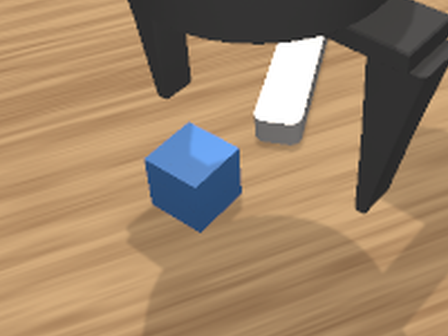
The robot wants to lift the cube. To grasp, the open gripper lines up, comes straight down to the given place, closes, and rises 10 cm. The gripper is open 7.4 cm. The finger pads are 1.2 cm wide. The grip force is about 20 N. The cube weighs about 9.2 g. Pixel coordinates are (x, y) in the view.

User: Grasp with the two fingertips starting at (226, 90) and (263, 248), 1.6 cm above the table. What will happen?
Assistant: It slips out as the fingers close.
